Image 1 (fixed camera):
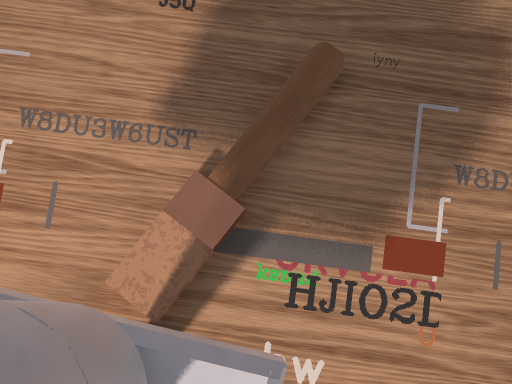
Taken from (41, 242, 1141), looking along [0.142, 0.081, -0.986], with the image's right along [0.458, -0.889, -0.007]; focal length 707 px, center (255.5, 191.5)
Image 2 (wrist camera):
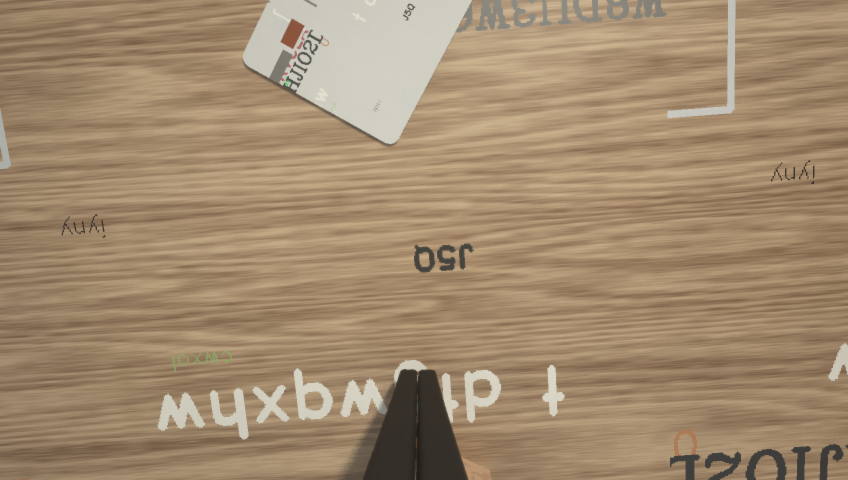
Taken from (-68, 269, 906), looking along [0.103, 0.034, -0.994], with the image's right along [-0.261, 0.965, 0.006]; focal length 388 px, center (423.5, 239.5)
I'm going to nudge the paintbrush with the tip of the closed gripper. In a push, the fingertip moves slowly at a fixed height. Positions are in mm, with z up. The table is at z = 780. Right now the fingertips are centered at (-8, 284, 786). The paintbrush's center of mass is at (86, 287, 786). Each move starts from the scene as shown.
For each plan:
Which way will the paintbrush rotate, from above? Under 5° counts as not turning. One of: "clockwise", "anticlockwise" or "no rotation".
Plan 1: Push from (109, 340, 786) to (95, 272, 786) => clockwise
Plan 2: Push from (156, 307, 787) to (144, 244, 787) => clockwise
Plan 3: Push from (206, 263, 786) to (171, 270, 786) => no rotation
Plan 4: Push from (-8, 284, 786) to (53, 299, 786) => clockwise
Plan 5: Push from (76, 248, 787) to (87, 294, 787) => clockwise
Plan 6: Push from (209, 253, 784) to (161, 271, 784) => no rotation
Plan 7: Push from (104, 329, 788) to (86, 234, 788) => clockwise
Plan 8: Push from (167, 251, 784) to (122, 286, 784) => anticlockwise
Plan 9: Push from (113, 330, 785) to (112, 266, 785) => clockwise
